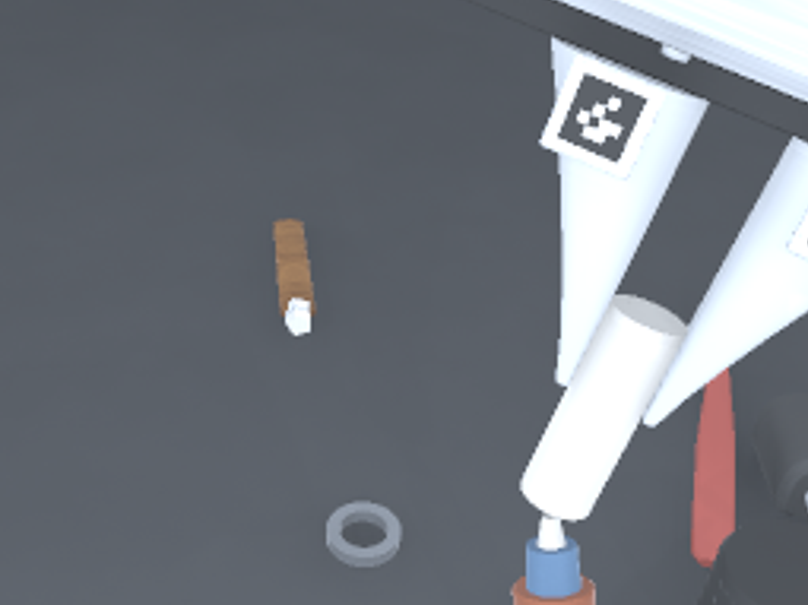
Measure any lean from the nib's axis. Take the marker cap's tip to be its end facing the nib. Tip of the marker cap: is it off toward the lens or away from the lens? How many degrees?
Away from the lens, 12°
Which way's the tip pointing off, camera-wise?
Away from the camera.
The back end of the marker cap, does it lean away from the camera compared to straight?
No
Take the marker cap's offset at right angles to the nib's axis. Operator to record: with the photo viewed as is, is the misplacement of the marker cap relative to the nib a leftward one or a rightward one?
Rightward
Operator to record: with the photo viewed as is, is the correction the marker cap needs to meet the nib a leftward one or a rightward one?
Leftward
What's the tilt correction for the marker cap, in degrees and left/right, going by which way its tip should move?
25° right
